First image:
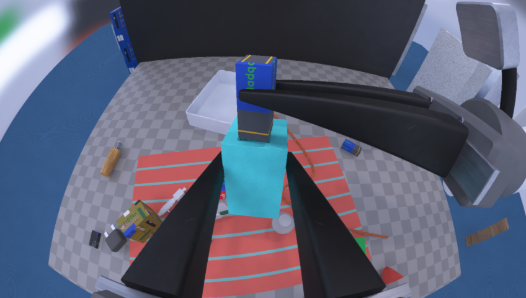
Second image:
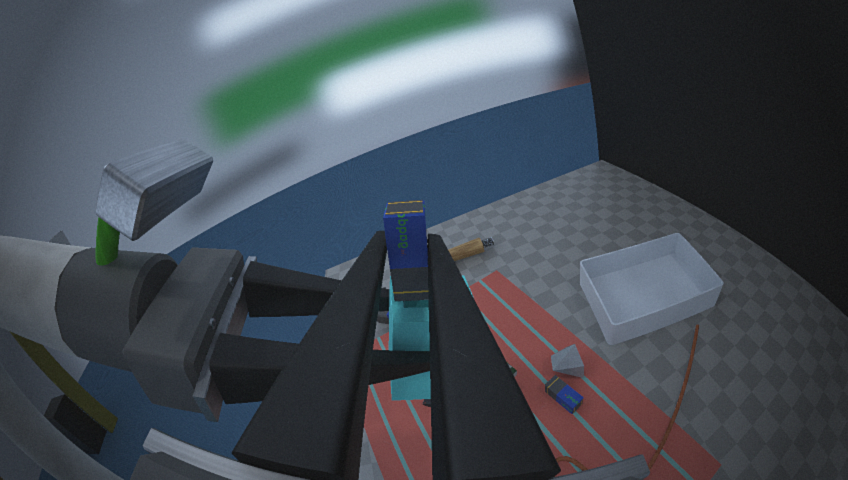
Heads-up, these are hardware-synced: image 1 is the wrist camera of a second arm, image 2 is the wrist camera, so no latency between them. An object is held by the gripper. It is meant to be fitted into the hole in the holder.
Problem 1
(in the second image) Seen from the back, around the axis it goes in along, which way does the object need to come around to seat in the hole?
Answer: Counterclockwise
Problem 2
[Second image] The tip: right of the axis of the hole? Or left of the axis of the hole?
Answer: left
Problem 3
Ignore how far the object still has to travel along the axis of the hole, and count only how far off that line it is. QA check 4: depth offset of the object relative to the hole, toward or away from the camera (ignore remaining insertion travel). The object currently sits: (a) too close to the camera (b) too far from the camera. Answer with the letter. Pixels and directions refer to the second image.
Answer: a
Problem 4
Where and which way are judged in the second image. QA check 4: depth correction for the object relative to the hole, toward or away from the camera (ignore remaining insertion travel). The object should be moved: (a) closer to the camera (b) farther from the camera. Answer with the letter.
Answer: b
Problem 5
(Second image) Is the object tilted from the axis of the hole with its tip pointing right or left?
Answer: right
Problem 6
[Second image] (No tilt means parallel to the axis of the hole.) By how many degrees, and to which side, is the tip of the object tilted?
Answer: 8° to the right
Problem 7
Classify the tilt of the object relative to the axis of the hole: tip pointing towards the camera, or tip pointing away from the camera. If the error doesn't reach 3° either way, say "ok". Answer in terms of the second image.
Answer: ok
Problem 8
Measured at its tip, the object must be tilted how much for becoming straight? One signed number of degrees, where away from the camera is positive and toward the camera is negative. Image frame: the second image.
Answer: -2°
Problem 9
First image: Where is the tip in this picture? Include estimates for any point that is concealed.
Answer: x=256, y=132
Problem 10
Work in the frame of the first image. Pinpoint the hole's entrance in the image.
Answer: x=255, y=133
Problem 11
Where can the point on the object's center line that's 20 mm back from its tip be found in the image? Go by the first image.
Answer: x=256, y=102
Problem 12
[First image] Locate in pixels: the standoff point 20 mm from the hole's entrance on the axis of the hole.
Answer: x=256, y=103
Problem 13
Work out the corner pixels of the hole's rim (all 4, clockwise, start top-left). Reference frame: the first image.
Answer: x=243, y=126, x=270, y=128, x=268, y=141, x=238, y=139
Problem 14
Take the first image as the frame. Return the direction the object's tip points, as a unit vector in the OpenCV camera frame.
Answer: [-0.03, 0.76, 0.65]
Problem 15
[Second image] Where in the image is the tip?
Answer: x=412, y=290
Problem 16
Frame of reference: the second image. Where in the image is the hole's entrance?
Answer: x=421, y=295
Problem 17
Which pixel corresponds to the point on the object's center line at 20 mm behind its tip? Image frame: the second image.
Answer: x=409, y=256
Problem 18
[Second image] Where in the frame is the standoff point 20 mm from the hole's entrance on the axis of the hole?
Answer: x=425, y=261
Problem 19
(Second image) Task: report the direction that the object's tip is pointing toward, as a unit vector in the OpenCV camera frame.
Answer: [0.06, 0.88, 0.47]
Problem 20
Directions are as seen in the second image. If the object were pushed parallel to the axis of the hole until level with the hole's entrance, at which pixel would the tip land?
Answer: x=412, y=296
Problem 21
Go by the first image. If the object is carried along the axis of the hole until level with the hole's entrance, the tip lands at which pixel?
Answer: x=256, y=137
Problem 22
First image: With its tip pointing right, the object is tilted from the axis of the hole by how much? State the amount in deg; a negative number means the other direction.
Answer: 1
